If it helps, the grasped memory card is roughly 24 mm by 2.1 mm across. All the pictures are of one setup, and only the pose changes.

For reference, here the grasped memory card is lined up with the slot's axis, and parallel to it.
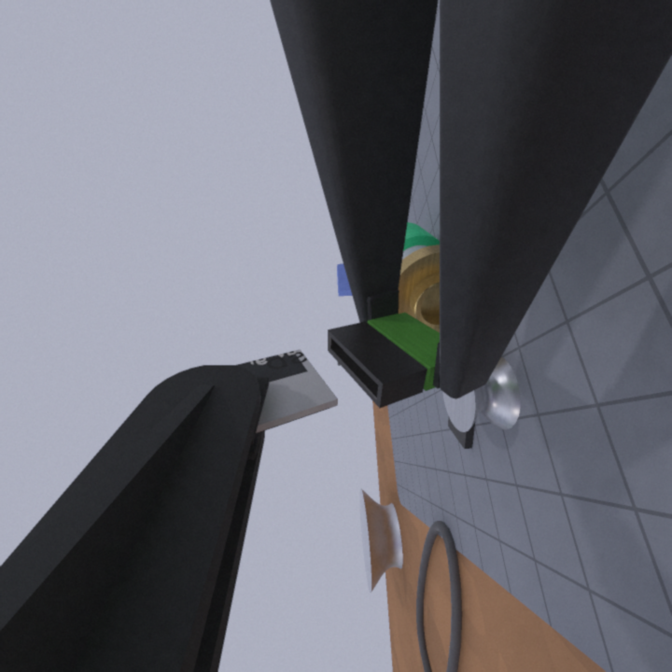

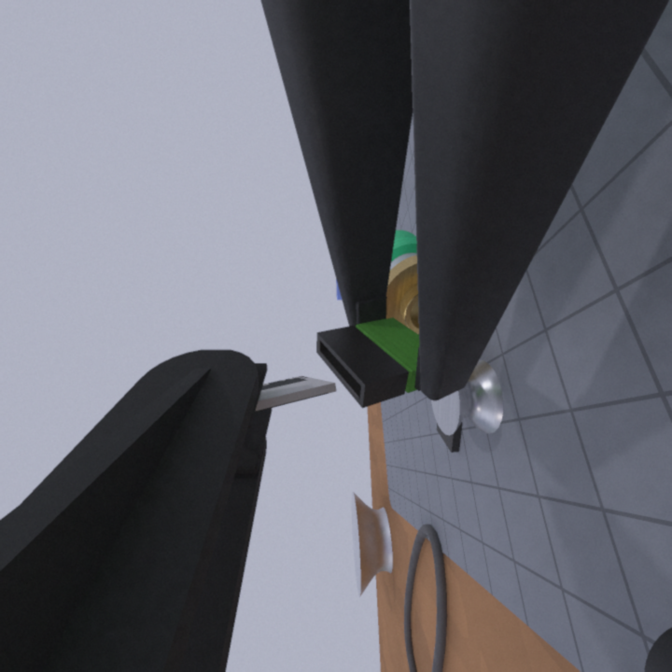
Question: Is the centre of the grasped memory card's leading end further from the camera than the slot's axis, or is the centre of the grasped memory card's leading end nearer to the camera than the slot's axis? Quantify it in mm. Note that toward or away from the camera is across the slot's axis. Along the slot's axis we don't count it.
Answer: 3.6 mm nearer
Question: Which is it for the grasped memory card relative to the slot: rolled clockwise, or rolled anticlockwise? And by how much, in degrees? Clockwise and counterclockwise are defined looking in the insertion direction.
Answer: 30.1° anticlockwise
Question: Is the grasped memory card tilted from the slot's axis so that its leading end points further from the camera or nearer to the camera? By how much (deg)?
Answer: 1.0° further
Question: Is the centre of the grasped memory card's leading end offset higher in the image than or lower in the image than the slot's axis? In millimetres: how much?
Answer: 2.9 mm lower
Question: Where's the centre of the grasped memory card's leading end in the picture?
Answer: [317, 382]
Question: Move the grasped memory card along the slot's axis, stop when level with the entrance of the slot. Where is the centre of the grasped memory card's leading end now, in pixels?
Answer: [344, 374]
